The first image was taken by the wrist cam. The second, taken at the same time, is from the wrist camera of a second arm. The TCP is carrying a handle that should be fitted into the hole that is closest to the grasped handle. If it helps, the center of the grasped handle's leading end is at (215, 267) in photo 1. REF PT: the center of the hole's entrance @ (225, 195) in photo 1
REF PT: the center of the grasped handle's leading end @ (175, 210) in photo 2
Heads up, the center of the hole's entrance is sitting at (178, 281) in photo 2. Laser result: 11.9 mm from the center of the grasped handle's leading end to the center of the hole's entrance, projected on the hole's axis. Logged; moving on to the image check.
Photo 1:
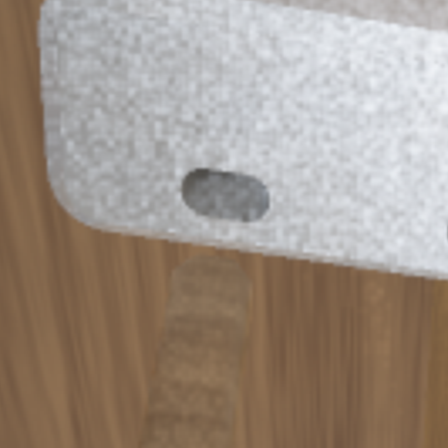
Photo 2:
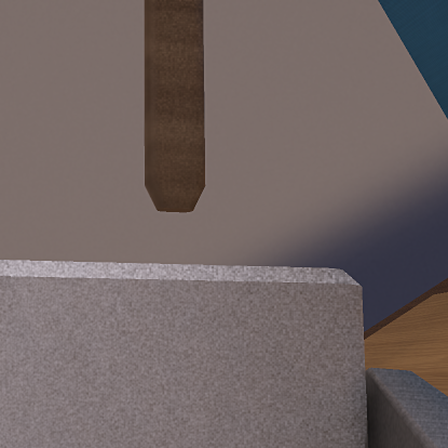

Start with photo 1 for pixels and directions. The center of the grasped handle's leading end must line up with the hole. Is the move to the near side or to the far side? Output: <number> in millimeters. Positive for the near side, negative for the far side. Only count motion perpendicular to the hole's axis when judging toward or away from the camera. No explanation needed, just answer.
3
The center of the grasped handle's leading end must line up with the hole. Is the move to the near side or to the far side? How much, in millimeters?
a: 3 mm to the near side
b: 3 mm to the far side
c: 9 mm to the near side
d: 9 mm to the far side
a
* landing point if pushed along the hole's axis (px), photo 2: (175, 283)
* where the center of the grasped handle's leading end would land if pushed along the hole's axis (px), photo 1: (222, 216)
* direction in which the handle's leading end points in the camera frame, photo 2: [-0.01, 0.99, -0.13]
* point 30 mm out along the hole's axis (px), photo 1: (204, 334)
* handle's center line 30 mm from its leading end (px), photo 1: (190, 420)
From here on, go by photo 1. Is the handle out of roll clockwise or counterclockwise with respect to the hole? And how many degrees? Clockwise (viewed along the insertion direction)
0°
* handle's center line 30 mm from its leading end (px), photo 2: (173, 31)
